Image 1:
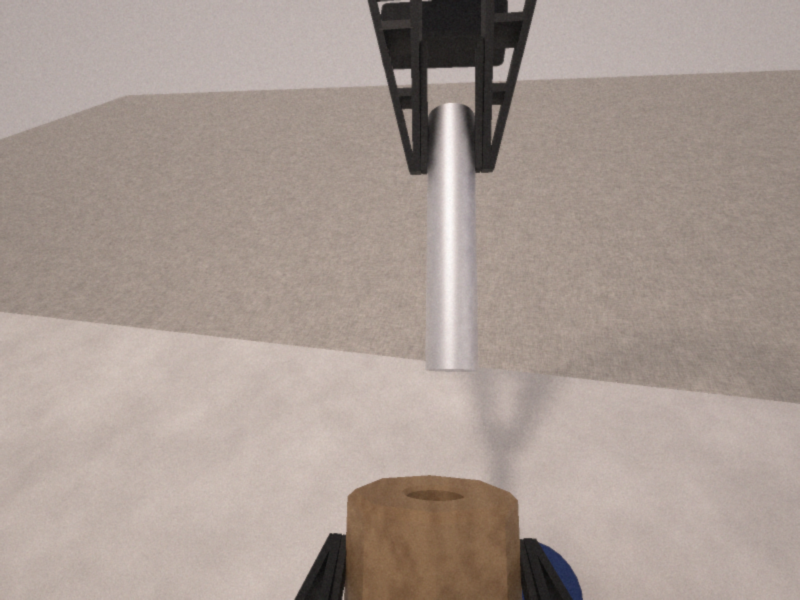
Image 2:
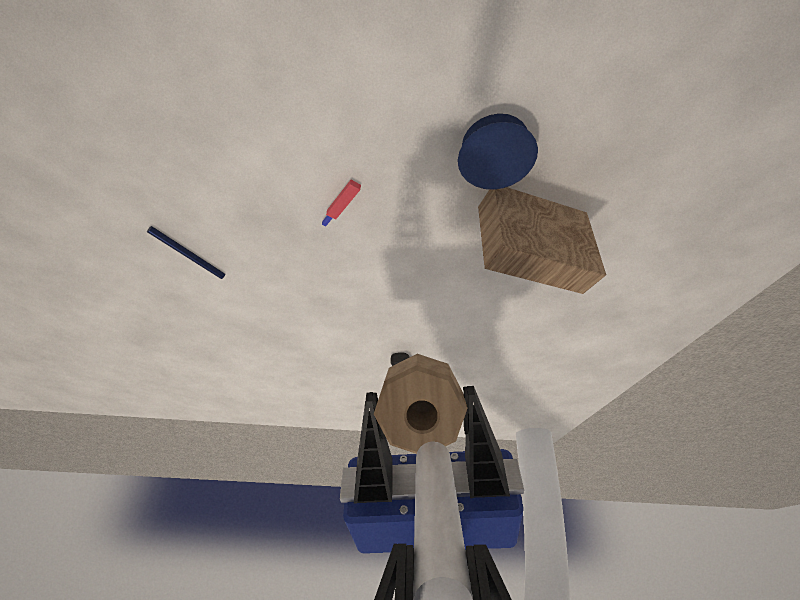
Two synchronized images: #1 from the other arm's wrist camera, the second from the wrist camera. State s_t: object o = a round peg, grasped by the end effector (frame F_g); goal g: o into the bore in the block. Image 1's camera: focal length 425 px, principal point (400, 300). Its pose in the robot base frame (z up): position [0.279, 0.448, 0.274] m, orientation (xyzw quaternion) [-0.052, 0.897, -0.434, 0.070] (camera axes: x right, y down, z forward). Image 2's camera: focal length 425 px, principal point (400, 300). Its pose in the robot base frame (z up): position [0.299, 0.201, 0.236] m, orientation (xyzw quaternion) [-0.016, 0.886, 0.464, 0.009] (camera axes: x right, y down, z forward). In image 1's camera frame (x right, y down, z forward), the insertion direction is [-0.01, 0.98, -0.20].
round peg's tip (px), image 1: (451, 370)
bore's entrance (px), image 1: (435, 492)
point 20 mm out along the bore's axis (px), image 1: (434, 411)
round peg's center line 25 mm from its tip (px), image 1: (451, 276)
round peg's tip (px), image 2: (433, 458)
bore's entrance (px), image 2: (422, 416)
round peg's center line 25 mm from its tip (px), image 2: (435, 491)
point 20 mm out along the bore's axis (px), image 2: (421, 433)
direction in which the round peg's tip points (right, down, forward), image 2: [0.05, -0.08, 1.00]
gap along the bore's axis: 30 mm
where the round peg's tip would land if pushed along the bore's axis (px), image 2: (432, 427)
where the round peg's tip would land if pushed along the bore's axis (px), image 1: (453, 498)
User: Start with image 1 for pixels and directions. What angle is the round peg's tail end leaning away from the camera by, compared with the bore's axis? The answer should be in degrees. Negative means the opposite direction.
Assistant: 1
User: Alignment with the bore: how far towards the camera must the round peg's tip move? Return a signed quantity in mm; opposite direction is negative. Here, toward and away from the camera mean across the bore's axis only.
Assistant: -5
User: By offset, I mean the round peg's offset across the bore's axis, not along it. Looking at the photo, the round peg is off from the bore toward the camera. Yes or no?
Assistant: Yes
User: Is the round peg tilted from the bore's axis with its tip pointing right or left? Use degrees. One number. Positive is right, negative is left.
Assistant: -1
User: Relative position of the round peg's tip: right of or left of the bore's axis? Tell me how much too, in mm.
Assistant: 5 mm right
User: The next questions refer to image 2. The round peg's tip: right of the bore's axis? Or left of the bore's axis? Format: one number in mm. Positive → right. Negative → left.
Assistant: 5
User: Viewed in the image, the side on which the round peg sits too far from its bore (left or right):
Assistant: Right
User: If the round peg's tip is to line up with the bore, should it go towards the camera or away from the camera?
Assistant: towards
